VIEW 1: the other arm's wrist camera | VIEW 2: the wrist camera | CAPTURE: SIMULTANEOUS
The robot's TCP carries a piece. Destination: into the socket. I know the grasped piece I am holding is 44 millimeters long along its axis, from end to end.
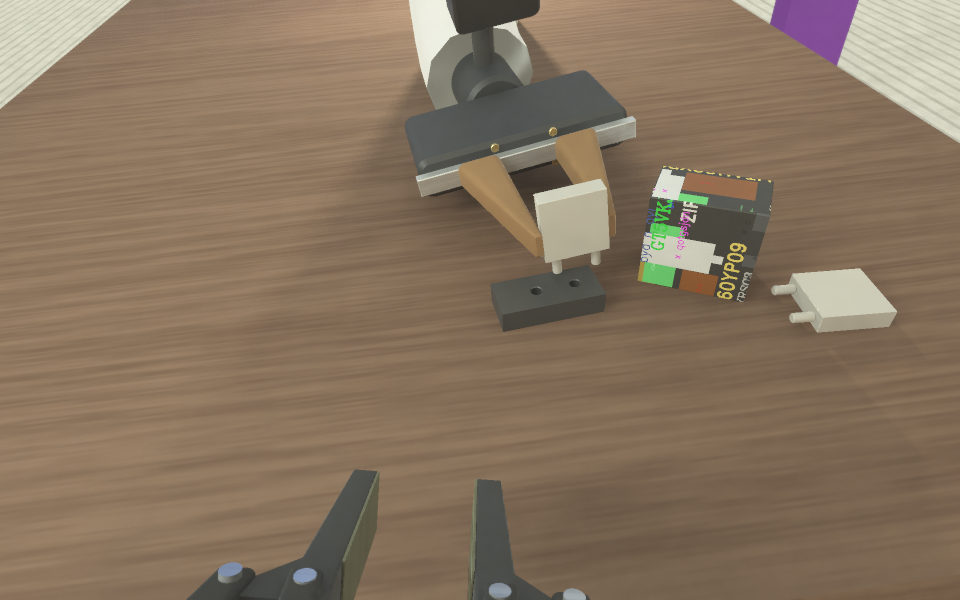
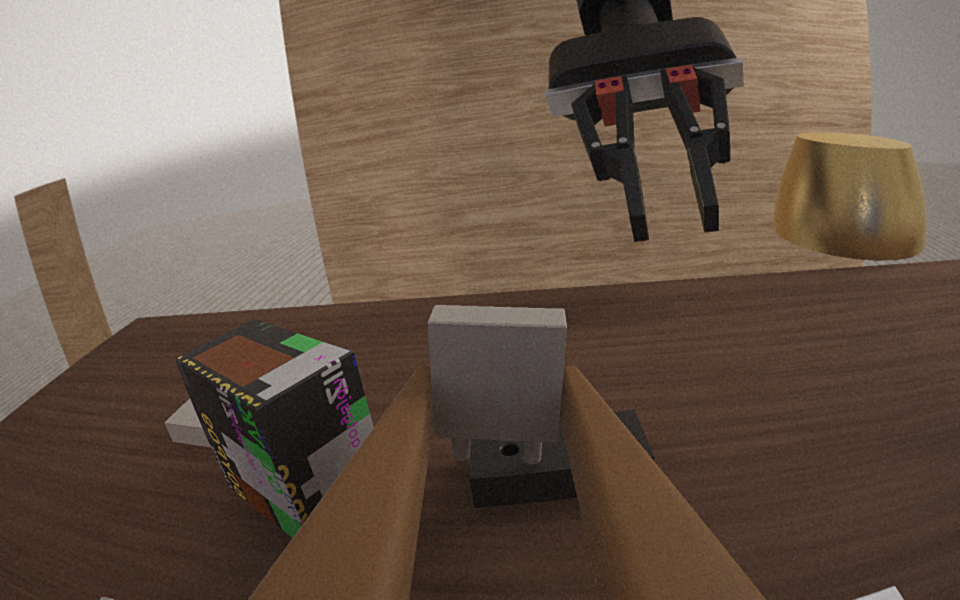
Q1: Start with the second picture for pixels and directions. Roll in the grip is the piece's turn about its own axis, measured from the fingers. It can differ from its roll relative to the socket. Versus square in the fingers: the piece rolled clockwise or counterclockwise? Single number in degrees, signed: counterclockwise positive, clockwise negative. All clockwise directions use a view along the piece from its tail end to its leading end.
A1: -5
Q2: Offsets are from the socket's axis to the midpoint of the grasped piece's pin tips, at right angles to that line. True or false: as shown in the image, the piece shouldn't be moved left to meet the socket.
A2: True
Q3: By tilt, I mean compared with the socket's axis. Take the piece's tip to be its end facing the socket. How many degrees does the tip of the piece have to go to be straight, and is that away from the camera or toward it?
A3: 2°, toward the camera
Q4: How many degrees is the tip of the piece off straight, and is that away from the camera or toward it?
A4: 2°, away from the camera
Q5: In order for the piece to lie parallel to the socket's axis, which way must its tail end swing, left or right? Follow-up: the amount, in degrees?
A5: Left, 7°
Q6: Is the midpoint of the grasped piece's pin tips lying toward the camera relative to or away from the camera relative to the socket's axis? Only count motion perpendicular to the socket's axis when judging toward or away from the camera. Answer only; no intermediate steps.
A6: Toward
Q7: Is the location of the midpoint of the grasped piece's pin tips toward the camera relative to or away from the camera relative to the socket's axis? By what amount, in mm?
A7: Toward, 7.5 mm
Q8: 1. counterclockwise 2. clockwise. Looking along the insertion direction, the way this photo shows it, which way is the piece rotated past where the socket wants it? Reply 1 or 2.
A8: 2
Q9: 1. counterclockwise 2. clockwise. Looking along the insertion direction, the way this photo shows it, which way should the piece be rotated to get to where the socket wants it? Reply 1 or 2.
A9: 1
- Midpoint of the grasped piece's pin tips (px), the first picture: (576, 267)
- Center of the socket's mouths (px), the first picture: (555, 286)
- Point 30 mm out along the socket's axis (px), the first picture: (557, 236)
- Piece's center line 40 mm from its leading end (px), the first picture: (570, 198)
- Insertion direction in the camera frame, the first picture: [0.06, 0.75, 0.66]
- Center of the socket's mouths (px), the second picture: (543, 445)
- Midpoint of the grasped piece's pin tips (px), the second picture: (496, 458)
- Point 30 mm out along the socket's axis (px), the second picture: (536, 355)
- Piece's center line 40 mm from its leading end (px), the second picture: (497, 329)
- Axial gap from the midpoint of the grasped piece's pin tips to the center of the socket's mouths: 3.1 mm
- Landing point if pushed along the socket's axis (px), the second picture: (497, 467)
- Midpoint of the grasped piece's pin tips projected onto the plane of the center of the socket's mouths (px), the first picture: (576, 272)
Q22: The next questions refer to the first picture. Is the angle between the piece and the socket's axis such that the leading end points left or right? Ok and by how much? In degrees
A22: Right, 7°
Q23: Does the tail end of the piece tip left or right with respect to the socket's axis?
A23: Left
